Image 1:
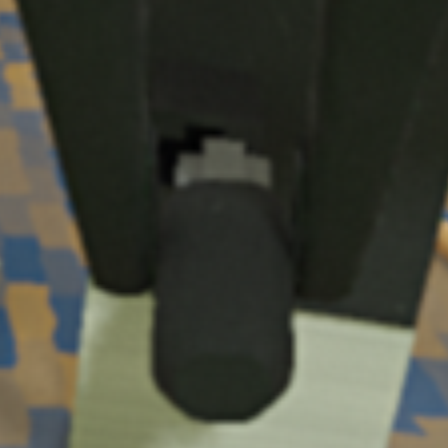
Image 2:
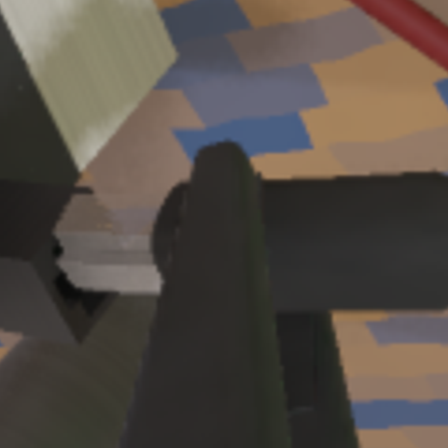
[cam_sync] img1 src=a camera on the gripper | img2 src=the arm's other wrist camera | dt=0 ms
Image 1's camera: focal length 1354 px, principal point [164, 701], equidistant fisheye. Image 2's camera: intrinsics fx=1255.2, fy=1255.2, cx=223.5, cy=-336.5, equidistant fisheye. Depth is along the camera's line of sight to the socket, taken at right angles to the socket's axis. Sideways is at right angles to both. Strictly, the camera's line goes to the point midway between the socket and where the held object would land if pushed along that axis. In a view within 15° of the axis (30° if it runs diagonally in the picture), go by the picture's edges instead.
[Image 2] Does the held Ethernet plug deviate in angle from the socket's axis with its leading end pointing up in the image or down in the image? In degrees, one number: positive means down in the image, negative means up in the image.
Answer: +4

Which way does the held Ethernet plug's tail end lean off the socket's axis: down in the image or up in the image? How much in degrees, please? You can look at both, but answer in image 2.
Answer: 4 deg up

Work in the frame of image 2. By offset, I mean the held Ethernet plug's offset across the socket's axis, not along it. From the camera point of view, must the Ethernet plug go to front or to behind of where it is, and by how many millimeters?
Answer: To behind, 1.7 mm

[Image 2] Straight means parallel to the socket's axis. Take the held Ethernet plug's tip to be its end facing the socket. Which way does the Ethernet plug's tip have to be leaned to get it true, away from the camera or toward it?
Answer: Away

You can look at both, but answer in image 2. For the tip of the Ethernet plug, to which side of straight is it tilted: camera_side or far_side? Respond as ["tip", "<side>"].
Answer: ["tip", "camera_side"]
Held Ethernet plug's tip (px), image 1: [223, 178]
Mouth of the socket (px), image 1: [199, 165]
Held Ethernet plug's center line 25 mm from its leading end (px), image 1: [223, 262]
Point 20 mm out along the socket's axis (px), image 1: [199, 216]
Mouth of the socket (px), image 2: [85, 267]
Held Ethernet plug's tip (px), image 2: [82, 242]
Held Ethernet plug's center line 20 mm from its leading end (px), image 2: [221, 245]
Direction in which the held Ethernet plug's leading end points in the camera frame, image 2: [-0.87, 0.22, 0.45]
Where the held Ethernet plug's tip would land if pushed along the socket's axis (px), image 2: [79, 242]
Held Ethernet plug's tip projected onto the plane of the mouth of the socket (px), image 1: [223, 176]
